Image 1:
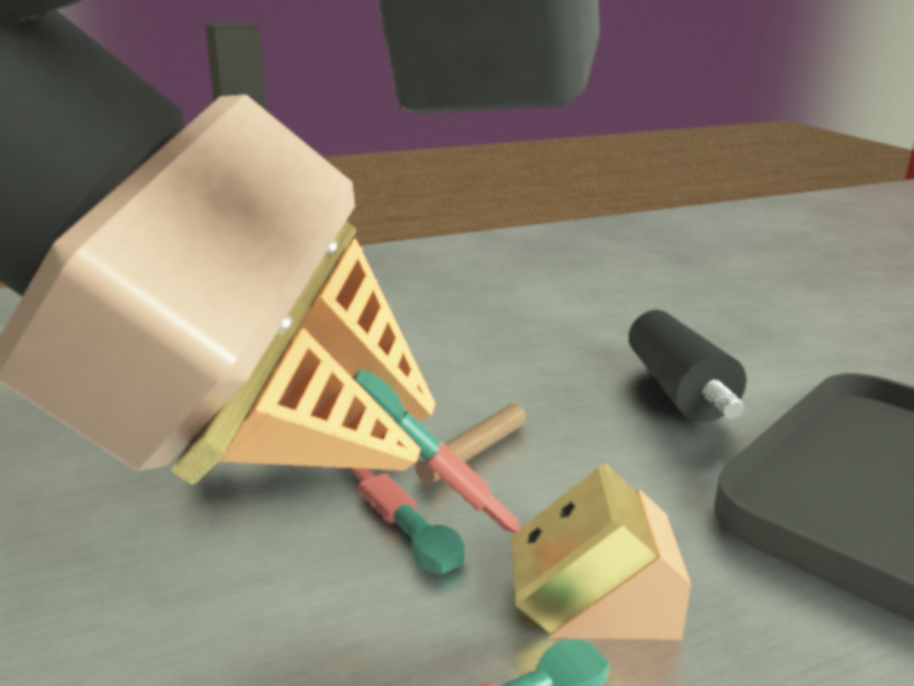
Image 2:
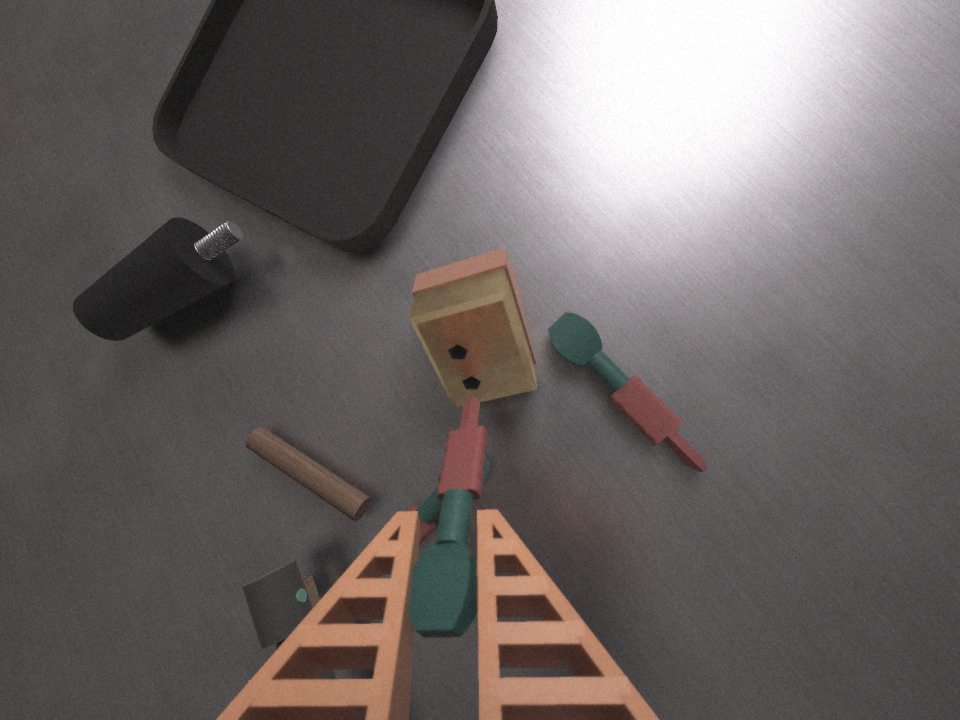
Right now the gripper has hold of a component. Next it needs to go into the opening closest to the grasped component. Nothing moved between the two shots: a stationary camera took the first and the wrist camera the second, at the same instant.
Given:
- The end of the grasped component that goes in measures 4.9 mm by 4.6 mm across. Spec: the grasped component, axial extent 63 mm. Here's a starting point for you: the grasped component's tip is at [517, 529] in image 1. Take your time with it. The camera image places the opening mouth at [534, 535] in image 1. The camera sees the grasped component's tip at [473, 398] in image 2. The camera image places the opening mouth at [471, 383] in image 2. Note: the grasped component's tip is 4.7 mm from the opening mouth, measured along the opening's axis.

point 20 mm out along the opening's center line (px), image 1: [484, 493]
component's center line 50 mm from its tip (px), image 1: [387, 410]
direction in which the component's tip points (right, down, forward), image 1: [0.71, 0.68, 0.20]
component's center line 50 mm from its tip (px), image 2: [448, 565]
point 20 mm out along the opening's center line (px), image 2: [470, 432]
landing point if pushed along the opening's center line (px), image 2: [473, 388]
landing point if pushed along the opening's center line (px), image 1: [529, 539]

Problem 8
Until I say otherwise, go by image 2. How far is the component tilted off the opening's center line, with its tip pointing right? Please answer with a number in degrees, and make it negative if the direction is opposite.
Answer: 5

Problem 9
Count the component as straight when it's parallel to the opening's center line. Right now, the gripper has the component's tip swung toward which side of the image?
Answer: Right

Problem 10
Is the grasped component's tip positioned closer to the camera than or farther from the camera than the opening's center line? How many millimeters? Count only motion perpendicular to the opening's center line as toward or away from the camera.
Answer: farther, 1.8 mm

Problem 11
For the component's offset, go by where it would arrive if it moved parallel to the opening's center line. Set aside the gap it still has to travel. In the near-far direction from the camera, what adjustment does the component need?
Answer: Move it nearer the camera.

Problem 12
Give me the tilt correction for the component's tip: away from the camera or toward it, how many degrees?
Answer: Away from the camera, 2°

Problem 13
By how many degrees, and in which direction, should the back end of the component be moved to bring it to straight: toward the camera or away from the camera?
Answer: 2°, toward the camera

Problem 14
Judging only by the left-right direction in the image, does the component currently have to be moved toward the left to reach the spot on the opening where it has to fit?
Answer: Yes

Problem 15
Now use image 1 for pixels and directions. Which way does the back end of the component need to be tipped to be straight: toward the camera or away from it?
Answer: The back end needs to be tipped toward the camera.

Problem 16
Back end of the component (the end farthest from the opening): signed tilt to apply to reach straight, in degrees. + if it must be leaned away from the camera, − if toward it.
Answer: -5°
